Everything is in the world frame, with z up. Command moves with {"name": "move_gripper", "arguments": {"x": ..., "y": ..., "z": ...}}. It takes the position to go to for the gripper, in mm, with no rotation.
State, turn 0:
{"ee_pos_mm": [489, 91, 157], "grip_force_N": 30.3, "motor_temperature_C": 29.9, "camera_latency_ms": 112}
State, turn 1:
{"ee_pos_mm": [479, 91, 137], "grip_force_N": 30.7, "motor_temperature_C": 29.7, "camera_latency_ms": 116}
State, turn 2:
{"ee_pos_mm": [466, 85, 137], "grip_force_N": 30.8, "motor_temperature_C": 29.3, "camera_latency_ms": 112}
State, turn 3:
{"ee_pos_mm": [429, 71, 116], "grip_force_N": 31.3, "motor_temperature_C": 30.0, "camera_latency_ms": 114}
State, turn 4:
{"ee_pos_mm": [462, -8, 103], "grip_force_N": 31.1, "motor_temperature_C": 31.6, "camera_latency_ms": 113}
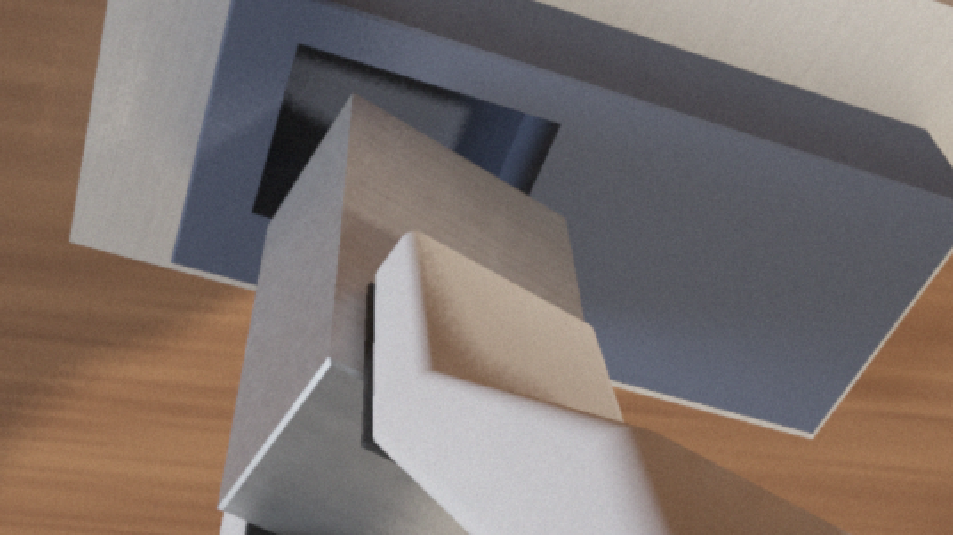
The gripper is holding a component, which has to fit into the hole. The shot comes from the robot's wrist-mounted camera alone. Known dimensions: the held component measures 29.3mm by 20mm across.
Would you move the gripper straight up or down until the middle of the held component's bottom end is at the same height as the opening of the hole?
{"name": "move_gripper", "arguments": {"x": 462, "y": -8, "z": 96}}

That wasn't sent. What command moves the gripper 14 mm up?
{"name": "move_gripper", "arguments": {"x": 462, "y": -8, "z": 117}}

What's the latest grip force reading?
31.1 N
